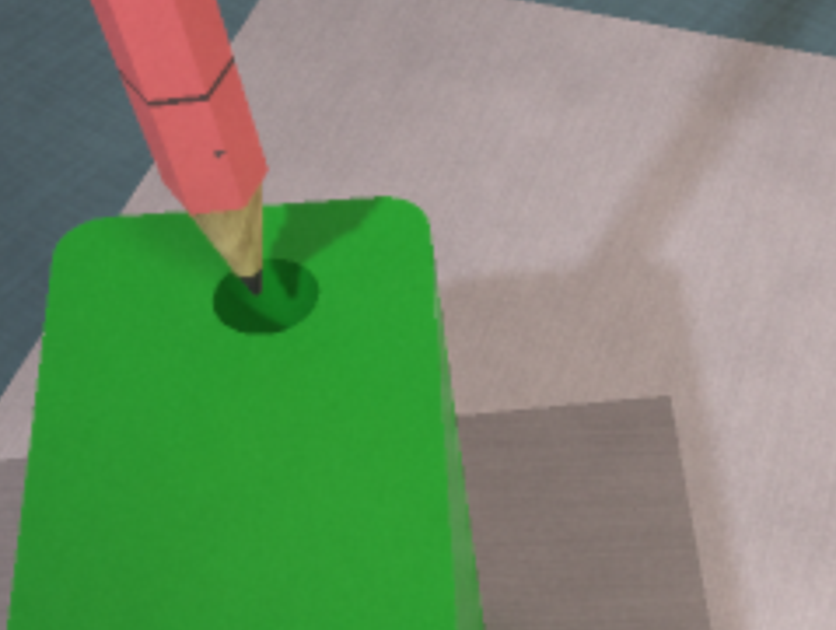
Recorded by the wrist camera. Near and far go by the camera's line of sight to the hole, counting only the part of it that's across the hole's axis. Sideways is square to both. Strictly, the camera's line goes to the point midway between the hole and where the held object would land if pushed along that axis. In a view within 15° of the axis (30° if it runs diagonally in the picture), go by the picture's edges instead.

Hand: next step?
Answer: Swing the held object's back end 3° to the right and 7° further from the camera, pivoting on its bottom. Shift the held object 0.6 mm to the right. Then guide it straight in.
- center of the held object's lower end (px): (256, 291)
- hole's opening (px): (266, 295)
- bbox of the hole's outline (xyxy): [212, 258, 318, 334]
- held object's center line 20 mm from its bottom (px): (199, 130)
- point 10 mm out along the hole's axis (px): (244, 207)
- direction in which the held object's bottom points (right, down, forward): [-0.07, 0.53, 0.85]
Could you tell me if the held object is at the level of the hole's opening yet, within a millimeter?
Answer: yes
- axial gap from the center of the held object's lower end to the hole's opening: 0.2 mm
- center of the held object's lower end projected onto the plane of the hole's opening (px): (257, 293)
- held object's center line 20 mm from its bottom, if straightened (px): (208, 103)
